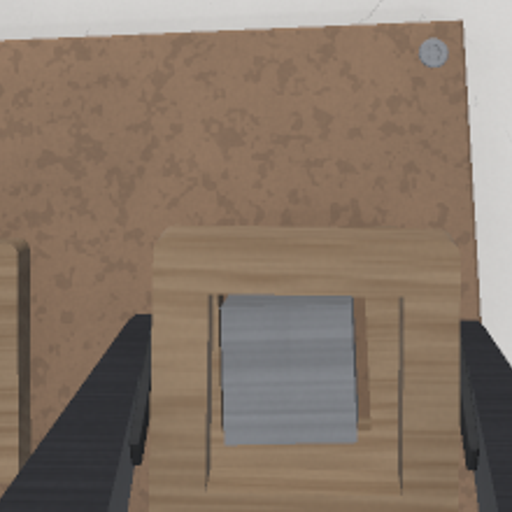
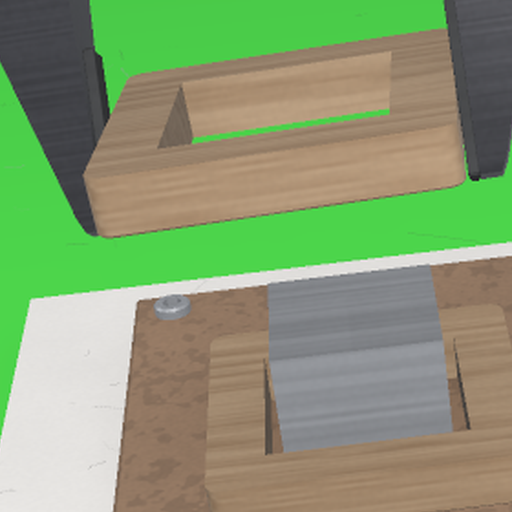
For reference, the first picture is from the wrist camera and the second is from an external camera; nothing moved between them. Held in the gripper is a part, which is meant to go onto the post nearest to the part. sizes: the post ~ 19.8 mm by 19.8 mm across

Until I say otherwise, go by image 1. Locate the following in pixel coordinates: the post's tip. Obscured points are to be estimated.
[288, 374]
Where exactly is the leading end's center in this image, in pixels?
[305, 374]
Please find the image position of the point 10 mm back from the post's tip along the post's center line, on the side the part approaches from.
[282, 395]
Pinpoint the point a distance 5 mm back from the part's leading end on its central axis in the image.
[304, 390]
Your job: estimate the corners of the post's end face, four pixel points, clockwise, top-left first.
[220, 307], [351, 304], [357, 442], [224, 445]
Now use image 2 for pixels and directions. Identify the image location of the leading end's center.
[291, 155]
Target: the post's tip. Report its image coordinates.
[352, 310]
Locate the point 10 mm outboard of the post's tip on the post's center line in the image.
[342, 233]
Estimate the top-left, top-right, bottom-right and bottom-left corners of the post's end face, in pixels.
[268, 283], [429, 264], [443, 340], [269, 361]
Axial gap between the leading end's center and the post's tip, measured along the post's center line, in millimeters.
23 mm
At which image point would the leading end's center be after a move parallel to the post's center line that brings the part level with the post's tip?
[318, 340]
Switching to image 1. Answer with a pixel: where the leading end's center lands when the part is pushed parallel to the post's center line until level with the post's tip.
[314, 330]
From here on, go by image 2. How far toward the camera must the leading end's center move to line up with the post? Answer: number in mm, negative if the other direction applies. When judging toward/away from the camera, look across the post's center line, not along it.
-6
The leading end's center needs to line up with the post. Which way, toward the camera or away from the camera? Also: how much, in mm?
Away, 6 mm
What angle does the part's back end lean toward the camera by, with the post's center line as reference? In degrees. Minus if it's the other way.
-5
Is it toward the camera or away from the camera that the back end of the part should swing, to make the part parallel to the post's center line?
Toward
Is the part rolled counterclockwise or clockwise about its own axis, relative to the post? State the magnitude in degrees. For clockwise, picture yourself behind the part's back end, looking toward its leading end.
Clockwise, 3°
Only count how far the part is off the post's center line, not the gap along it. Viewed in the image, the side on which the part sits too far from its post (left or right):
Left
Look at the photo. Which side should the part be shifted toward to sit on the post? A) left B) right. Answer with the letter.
B
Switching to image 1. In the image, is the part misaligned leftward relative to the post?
No
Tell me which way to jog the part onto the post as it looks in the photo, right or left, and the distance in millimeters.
Left, 4 millimeters
